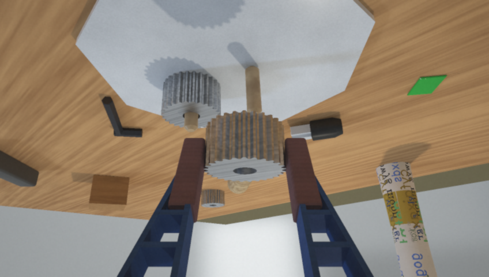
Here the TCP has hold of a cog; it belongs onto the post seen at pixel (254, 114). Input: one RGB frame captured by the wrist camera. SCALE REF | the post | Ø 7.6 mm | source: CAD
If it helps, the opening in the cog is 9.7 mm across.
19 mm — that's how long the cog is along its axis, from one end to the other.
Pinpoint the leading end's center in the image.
(244, 128)
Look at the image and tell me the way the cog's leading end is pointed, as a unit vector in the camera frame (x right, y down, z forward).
[0.00, -0.92, 0.39]
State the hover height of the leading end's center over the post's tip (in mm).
15.9
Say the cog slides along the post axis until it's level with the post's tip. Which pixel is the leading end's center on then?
(243, 96)
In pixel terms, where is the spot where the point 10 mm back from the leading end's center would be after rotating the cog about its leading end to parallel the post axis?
(245, 150)
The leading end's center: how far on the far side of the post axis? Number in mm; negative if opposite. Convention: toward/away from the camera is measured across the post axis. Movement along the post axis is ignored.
-17.2
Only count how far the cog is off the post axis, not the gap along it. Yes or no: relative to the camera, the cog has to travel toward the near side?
No
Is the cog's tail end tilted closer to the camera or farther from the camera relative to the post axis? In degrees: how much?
0.1° farther
